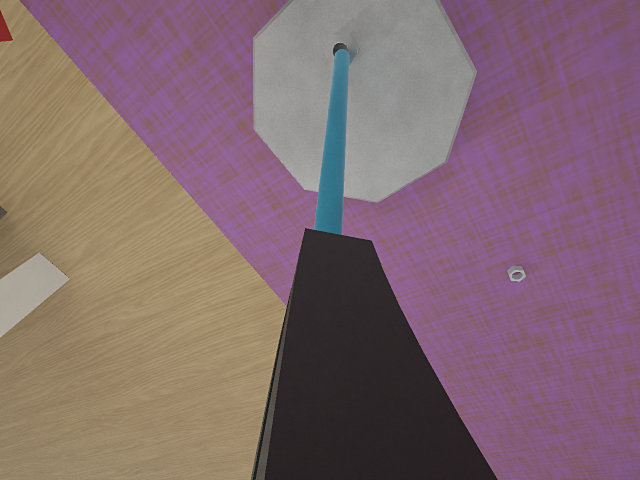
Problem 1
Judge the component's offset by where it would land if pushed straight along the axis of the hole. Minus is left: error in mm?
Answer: 1.3 mm

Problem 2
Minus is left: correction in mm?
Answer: -1.3 mm

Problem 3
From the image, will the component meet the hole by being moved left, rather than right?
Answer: Yes

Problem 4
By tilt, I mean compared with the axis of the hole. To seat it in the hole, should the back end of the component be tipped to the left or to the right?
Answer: left

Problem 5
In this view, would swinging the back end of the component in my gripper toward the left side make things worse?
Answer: No

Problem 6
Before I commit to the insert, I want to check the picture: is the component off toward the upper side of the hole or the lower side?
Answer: It's off toward the lower side in the picture.

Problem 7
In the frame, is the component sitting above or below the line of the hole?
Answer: Below

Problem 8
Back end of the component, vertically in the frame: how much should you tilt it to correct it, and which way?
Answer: 13°, up
